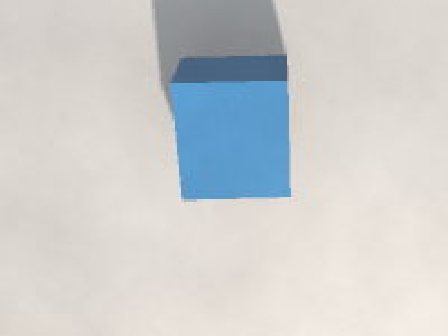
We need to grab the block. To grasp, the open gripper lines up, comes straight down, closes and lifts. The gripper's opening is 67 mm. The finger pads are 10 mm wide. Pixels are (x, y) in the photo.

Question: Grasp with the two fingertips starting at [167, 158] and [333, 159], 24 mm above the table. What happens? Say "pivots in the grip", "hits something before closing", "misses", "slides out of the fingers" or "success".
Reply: success
